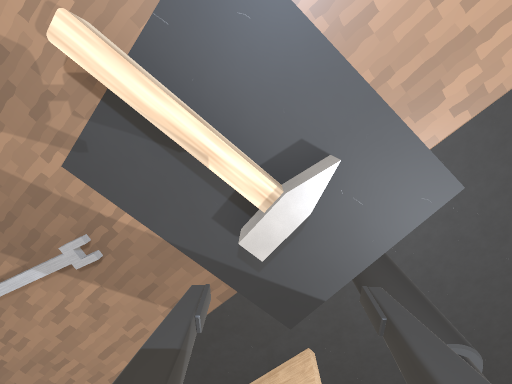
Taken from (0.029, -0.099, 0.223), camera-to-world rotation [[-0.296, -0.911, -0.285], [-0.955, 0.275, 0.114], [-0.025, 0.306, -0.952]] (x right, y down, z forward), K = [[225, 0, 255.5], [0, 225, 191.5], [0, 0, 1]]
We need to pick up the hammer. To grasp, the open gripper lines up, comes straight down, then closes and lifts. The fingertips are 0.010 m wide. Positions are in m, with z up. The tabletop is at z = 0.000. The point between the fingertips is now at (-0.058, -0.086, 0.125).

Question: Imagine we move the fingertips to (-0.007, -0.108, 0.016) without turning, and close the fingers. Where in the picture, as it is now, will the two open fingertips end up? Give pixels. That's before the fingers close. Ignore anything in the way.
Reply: (239, 156) and (326, 155)

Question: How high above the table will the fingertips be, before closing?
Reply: 0.016 m

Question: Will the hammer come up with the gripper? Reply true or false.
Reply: false
